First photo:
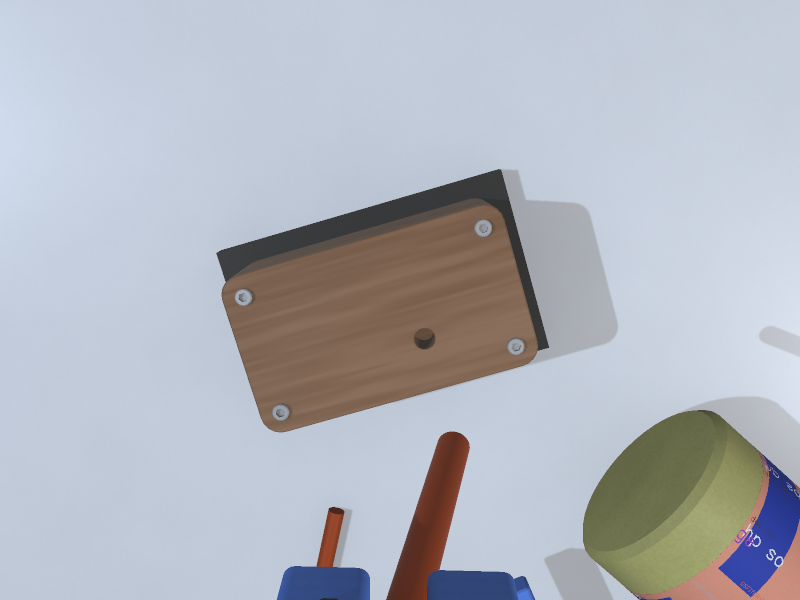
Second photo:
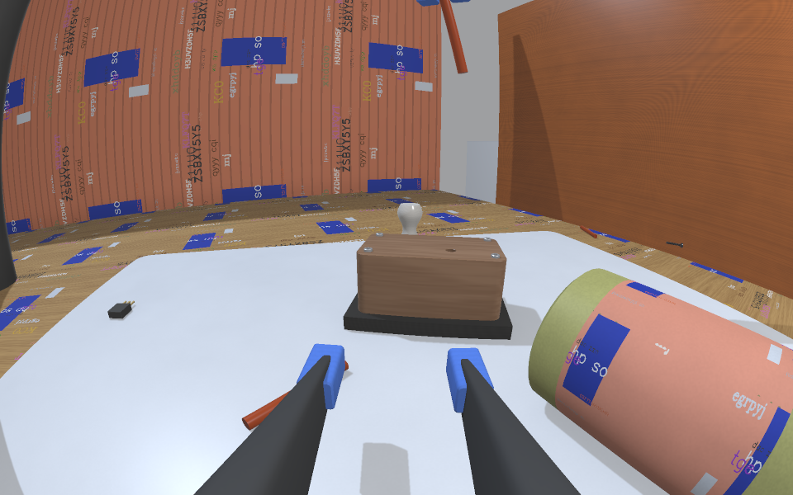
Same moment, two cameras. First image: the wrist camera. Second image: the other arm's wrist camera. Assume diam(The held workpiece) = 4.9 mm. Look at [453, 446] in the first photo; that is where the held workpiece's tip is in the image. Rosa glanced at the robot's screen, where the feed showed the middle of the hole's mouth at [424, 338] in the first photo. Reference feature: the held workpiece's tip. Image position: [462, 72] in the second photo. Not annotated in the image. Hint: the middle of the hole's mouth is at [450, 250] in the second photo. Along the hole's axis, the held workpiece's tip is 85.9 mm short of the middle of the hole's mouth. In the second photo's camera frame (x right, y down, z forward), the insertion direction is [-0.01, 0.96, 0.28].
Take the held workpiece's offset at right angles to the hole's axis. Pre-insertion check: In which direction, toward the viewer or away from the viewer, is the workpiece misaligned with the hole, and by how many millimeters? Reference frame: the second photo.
Away from the viewer, 1.3 mm

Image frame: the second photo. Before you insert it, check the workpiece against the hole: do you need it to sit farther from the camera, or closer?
Closer

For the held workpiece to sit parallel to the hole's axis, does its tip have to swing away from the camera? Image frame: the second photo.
No

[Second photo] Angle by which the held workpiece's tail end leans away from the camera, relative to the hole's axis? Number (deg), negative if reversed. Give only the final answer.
-6

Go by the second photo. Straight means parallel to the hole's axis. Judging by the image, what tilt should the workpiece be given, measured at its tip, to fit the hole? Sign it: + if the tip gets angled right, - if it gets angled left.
-12°

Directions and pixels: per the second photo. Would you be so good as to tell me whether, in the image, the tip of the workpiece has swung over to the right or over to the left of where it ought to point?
It has swung 12° over to the right.
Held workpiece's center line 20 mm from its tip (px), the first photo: [432, 519]
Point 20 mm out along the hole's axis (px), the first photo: [426, 357]
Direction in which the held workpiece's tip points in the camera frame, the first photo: [0.19, -0.31, 0.93]
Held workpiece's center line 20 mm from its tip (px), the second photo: [453, 33]
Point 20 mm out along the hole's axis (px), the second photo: [452, 209]
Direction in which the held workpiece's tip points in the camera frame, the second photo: [0.22, 0.91, 0.34]
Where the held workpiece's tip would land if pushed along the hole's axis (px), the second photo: [457, 249]
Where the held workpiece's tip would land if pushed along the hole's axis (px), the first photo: [436, 330]

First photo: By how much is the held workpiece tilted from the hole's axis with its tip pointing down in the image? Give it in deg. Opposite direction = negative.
-9

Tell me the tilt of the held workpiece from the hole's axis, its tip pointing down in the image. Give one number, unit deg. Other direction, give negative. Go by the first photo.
-9
